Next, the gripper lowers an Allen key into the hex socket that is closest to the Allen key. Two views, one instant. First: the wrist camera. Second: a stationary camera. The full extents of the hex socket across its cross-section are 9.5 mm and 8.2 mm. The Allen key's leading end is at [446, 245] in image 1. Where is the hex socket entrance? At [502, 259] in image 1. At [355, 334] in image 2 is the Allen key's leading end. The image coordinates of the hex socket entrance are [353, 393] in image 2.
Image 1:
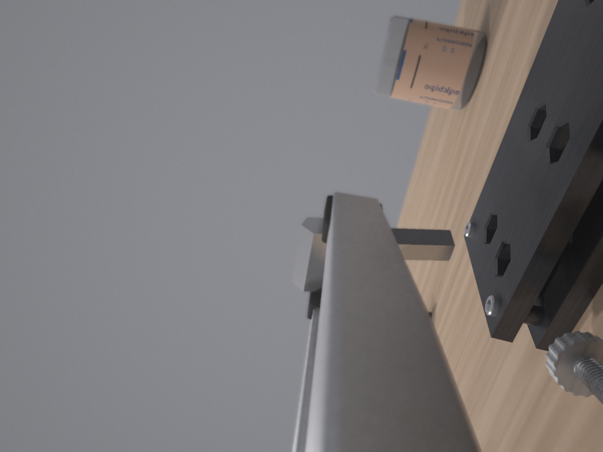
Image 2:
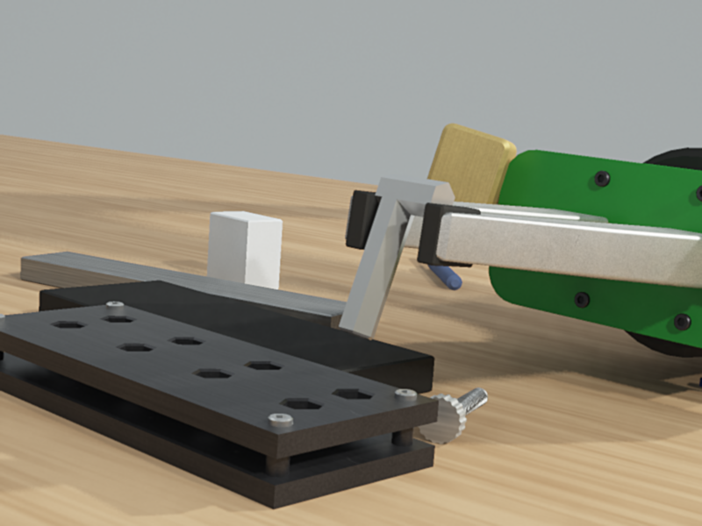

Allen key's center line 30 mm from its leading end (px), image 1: [335, 242]
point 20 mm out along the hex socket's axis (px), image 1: [423, 241]
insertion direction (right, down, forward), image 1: [0.97, 0.22, -0.09]
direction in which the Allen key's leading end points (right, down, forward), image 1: [0.98, 0.03, 0.22]
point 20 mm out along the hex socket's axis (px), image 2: [359, 309]
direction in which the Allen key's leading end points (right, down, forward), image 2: [-0.32, 0.94, -0.11]
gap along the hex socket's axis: 14.1 mm
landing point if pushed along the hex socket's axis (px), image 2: [351, 394]
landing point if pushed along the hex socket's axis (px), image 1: [501, 257]
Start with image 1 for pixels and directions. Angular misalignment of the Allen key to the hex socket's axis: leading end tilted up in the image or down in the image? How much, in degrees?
up, 10°
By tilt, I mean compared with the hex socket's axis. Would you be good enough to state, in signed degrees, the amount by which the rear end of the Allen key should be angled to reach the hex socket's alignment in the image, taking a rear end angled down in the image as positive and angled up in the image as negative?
-10°
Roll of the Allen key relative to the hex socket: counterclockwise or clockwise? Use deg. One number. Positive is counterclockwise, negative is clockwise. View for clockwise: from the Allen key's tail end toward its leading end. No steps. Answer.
2
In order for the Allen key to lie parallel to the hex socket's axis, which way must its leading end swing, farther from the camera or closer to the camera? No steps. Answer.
closer
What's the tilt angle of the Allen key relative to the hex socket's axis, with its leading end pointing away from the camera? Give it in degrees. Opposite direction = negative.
18
